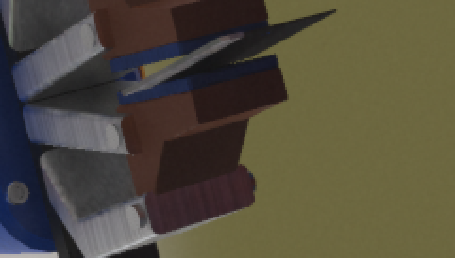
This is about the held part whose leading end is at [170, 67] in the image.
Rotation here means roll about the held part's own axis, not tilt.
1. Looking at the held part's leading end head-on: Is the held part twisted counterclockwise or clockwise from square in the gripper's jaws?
Counterclockwise

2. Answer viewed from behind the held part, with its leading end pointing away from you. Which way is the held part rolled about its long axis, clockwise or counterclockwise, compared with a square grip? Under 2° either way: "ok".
Clockwise

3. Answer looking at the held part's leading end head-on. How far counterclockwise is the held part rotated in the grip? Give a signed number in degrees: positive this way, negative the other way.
13.7

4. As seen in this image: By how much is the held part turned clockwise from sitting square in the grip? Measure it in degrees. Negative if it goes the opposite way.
-13.7
